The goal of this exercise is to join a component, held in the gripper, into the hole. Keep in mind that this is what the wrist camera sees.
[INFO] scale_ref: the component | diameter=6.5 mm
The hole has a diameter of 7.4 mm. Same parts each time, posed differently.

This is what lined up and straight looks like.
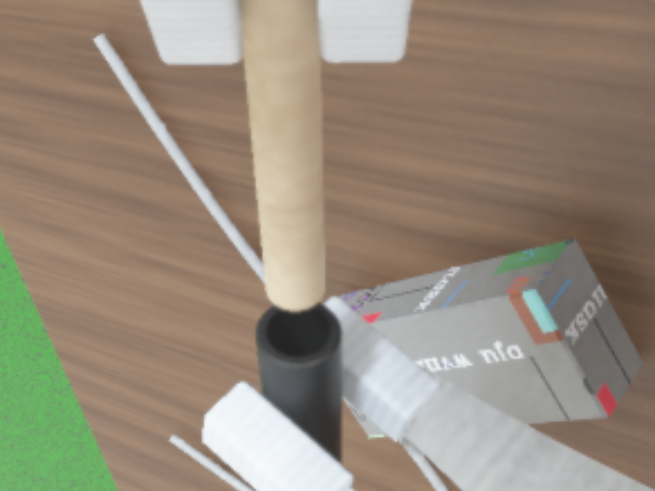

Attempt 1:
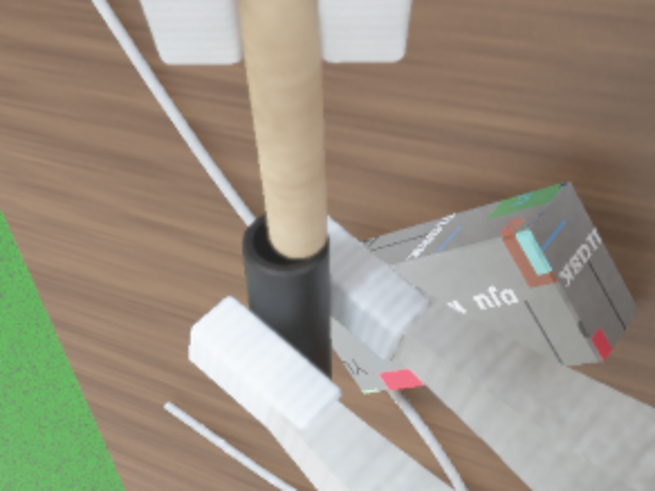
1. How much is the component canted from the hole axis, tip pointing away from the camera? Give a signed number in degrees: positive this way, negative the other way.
14
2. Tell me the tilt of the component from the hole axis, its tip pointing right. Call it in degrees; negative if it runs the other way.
1
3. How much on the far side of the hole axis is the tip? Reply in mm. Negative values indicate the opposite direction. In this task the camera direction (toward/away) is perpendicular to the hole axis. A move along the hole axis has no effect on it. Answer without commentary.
0.2
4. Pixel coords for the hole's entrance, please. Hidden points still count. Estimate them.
(285, 239)
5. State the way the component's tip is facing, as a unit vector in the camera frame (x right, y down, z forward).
[0.01, 0.34, 0.94]

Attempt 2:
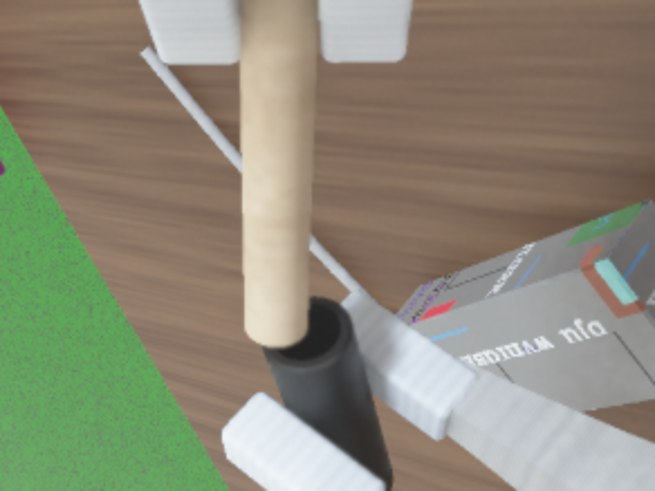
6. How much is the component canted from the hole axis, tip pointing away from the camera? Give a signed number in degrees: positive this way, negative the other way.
-8
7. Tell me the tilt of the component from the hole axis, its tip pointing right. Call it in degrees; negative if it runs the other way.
-15
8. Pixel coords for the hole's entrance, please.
(306, 331)
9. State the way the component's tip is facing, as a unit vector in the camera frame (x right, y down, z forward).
[-0.04, 0.71, 0.70]
